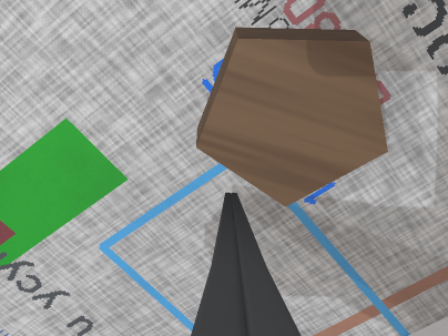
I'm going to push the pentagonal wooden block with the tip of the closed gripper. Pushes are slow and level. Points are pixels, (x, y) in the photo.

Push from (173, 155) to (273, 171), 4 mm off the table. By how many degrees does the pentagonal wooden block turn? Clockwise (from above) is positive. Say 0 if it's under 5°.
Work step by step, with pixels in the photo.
In the photo, it goes mostly right.
The center of mass is at (291, 112). Projected to the push's height, it's at (289, 108).
The push's line passes below the center of mass.
Pushing right, below the center of mass, turns it counterclockwise.
Answer: -18
